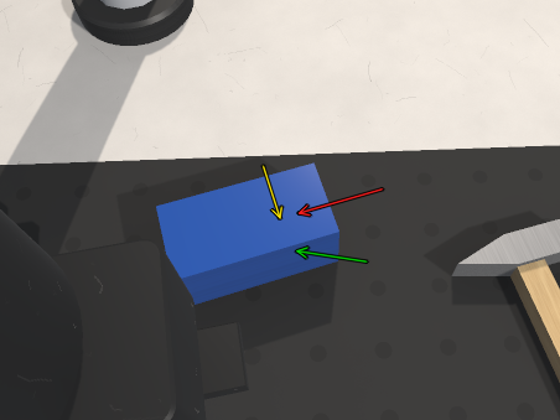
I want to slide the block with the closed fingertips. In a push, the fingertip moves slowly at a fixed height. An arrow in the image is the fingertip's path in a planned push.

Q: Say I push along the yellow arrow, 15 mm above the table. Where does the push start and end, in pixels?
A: From (263, 166) to (279, 217)

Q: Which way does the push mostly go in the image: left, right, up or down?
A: down

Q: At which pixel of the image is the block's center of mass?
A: (251, 234)

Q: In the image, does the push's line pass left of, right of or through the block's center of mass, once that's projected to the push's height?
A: Right of it

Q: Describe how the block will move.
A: It slides, and turns clockwise by about 20° (seen from above).
